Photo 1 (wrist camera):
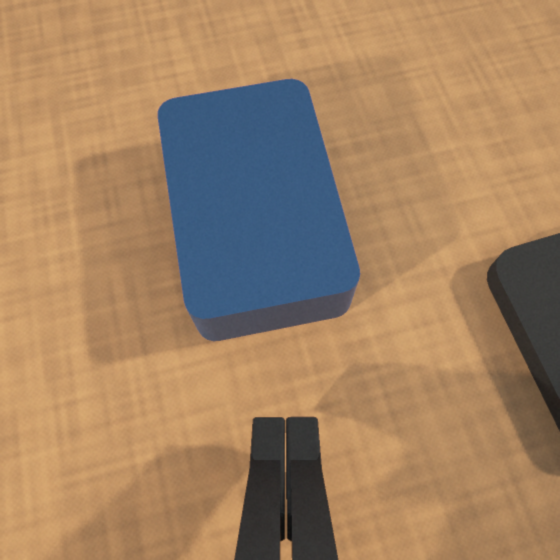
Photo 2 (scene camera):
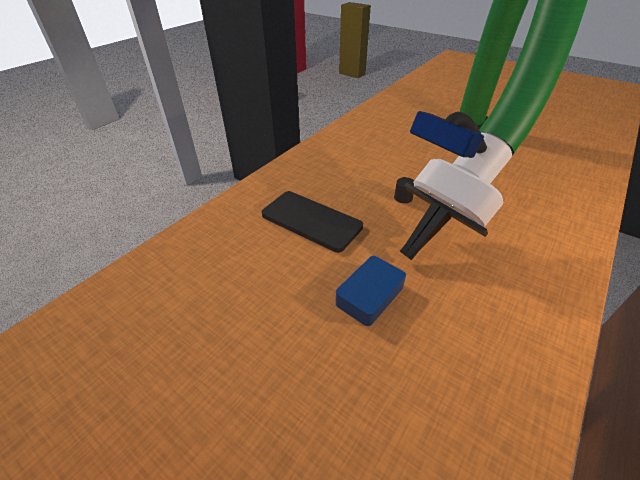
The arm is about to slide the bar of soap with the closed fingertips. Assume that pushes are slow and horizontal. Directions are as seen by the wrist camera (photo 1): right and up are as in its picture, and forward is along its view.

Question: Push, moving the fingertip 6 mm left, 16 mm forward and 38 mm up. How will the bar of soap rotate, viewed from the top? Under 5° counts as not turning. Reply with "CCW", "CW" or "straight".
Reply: straight

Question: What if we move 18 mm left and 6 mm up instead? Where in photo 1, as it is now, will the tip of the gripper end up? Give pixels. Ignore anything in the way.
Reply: (218, 407)

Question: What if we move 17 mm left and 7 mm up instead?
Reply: (223, 403)
